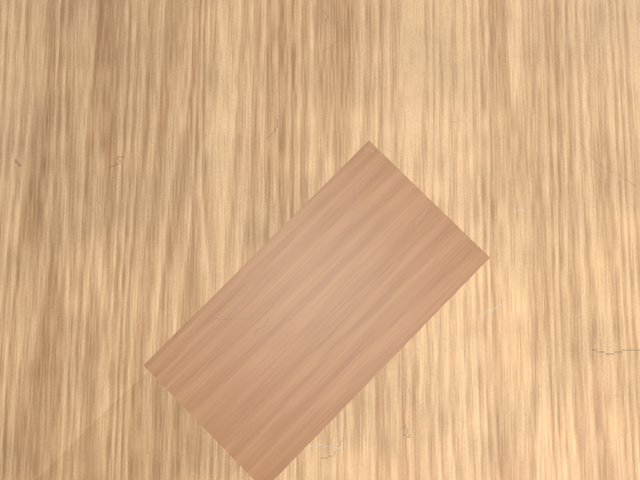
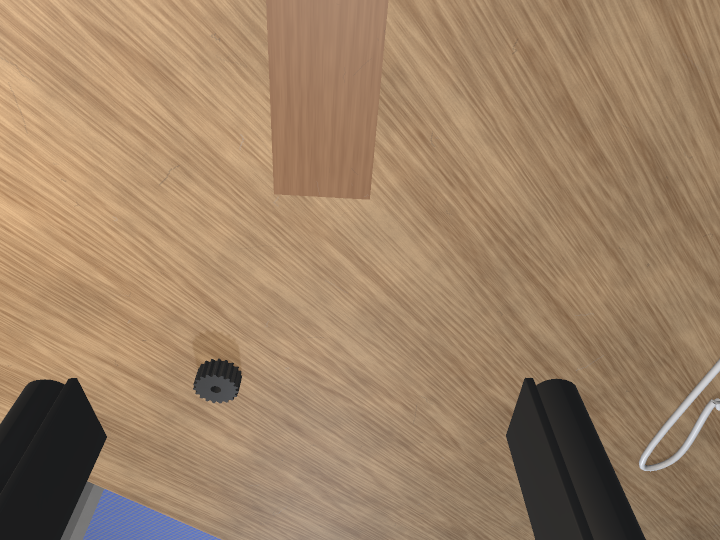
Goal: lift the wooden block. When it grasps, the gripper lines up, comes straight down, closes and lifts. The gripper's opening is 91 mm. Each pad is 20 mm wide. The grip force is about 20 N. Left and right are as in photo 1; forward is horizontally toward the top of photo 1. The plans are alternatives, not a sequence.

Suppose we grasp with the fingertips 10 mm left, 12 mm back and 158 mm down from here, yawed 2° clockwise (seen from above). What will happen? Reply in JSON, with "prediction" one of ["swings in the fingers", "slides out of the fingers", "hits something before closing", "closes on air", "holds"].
{"prediction": "holds"}

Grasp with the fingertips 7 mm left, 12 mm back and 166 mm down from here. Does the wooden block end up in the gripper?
Yes

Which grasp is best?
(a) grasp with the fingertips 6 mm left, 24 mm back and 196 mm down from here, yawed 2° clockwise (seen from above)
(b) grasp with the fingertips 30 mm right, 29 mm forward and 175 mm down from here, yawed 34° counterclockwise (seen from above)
(a)

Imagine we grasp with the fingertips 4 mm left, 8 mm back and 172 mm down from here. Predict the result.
It's held firmly, and lifts cleanly.

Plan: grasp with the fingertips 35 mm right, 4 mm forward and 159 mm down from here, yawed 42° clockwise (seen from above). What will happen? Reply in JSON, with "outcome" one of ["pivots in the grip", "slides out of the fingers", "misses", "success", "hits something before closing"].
{"outcome": "slides out of the fingers"}
